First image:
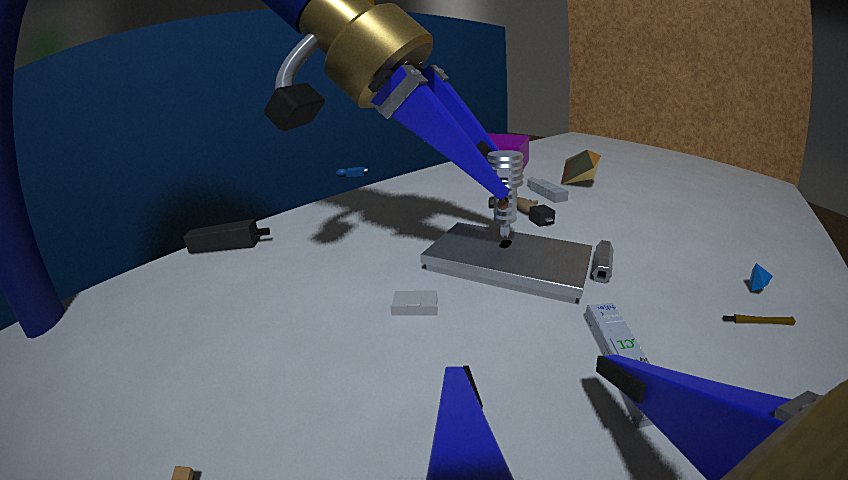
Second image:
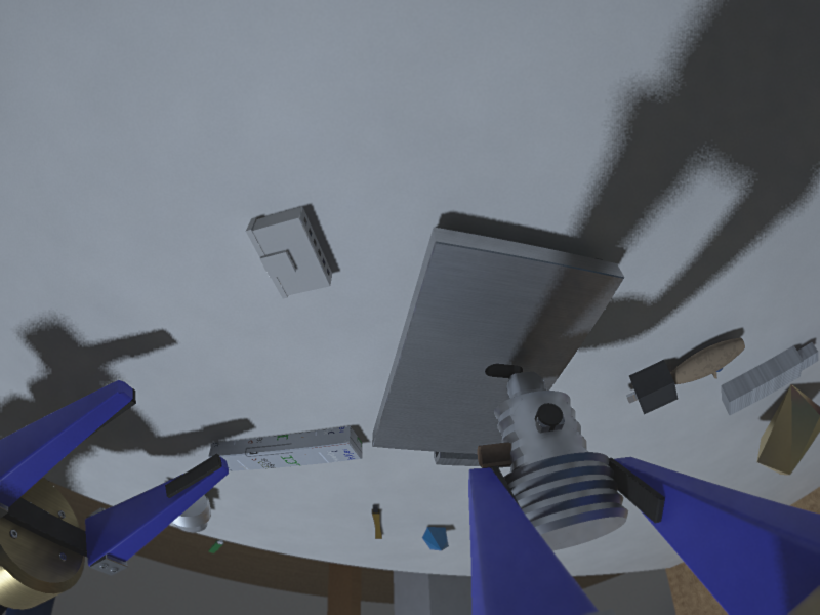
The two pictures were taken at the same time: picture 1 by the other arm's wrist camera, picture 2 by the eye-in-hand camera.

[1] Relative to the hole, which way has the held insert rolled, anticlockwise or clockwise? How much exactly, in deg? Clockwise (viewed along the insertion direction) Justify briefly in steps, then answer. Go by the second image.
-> Across its tip, its midline runs from (509, 378) to (536, 375)
Matched to the hole, that would run from (510, 376) to (535, 377)
So it's rolled about 12° anticlockwise
=> 12 degrees anticlockwise

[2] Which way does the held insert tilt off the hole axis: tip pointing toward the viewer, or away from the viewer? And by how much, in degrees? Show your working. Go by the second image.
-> If it were straight, the held insert would be seen about 54° from end-on
It's seen about 54° from end-on
Its tail end leans 54 - 54 = 0°
=> 0 degrees

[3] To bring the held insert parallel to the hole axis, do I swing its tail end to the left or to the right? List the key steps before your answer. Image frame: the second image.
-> Tip at (523, 377)
50 mm back along its center line: (560, 493)
If it were straight, that would be at (549, 496)
The difference has a component of 11.1 px to the right
At about 3.06 px/mm, that's 11.1 / 3.06 = 3.6 mm
Its tail end leans asin(3.6 / 50) = 4° that way, so its tip points to the left
=> left

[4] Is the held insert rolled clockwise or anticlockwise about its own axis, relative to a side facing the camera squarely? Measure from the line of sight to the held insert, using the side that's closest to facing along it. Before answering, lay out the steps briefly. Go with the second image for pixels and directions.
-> Across its tip, its midline runs from (509, 378) to (536, 375)
Square to the camera, that would run from (509, 382) to (536, 372)
So it's rolled about 22° clockwise
=> clockwise
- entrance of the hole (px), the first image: (505, 243)
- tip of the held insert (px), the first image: (504, 235)
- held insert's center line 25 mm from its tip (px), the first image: (505, 205)
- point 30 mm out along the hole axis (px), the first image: (507, 208)
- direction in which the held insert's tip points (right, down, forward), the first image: [0.06, 0.93, 0.37]
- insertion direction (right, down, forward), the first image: [0.06, 0.90, 0.43]
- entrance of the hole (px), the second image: (504, 371)
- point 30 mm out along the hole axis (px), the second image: (517, 437)
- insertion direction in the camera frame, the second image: [-0.03, -0.69, 0.73]
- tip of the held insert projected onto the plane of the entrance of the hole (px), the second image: (520, 368)
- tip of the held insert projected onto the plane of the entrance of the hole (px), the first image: (504, 240)

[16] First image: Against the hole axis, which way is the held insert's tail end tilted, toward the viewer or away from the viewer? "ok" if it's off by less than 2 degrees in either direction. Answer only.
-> away

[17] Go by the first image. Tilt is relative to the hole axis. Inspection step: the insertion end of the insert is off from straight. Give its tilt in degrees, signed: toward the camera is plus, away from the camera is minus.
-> 4°
